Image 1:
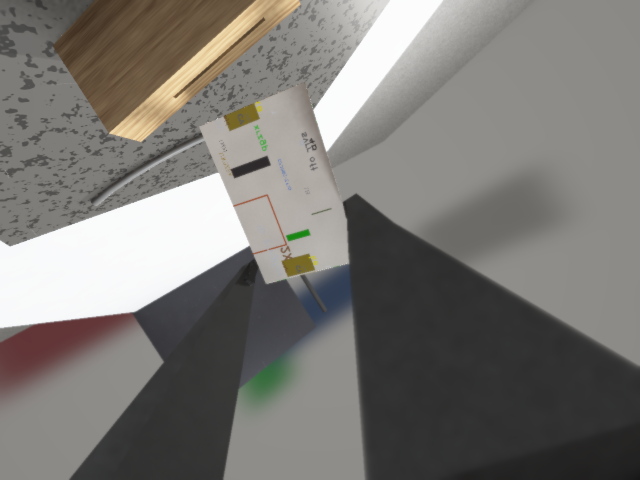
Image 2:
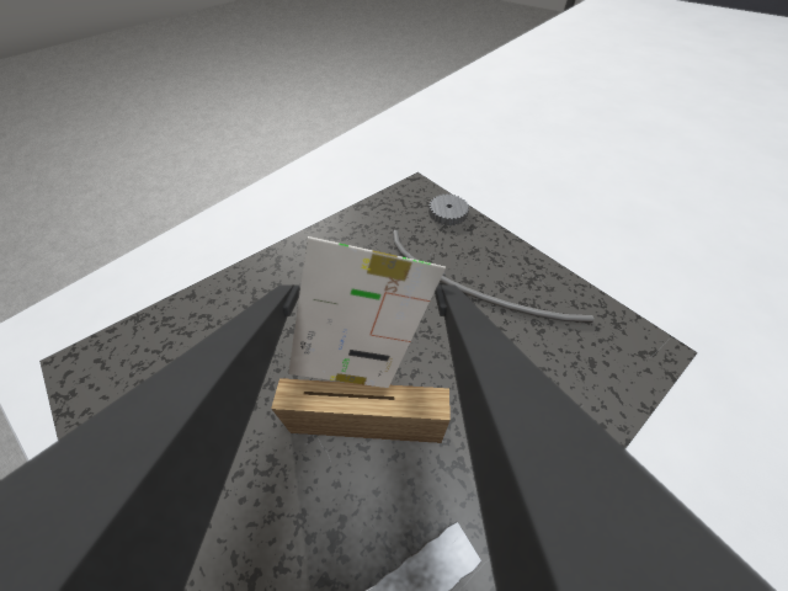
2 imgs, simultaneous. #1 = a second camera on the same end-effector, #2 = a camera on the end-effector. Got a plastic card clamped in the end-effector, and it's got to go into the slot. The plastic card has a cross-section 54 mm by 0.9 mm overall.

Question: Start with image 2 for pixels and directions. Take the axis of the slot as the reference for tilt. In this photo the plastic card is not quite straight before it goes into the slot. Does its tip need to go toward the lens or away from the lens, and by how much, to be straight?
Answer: Away from the lens, 5°

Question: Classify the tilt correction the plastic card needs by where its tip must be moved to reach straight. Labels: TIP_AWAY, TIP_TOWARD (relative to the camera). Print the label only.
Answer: TIP_AWAY

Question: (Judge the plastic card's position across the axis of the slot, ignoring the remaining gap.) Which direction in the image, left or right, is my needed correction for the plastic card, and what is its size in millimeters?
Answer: Right, 2.6 mm

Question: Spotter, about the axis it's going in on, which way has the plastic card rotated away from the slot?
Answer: Counterclockwise

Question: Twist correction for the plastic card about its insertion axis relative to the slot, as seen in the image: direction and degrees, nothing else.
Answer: clockwise 4°

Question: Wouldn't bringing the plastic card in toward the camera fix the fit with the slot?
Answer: No

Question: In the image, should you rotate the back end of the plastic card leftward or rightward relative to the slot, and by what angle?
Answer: Leftward, 19°

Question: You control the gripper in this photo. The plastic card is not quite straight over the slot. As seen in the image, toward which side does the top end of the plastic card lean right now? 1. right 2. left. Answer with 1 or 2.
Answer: 1

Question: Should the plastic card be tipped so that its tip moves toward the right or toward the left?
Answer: Its tip should move toward the right.
